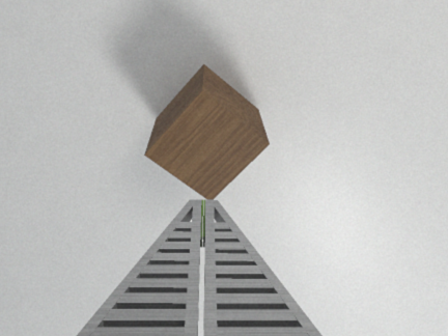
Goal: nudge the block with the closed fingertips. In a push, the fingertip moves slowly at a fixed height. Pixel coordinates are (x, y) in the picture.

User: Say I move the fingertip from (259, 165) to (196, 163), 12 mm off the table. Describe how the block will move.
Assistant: It slides, and turns clockwise by about 30° (seen from above).
